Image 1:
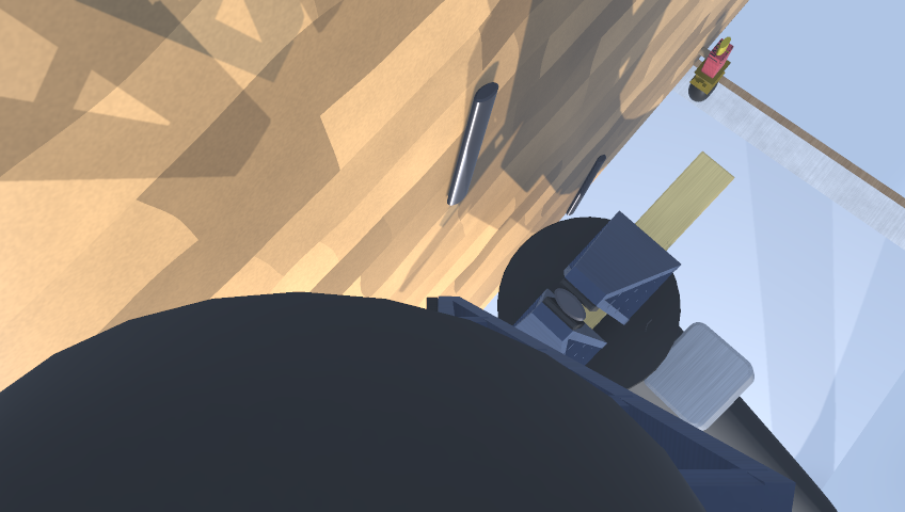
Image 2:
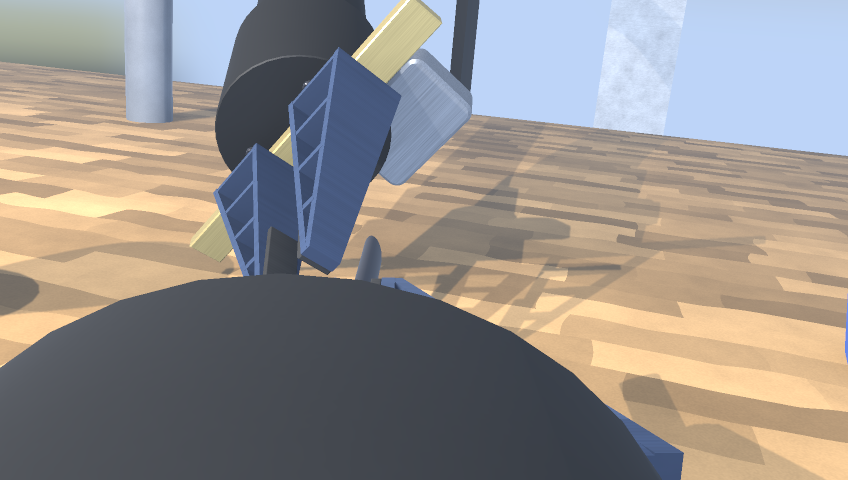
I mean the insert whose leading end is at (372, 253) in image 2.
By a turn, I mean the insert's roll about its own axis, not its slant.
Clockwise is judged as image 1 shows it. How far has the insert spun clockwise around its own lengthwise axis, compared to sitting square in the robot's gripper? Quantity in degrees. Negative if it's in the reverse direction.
4

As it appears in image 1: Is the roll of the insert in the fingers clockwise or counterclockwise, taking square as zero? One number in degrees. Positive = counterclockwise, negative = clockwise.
-4
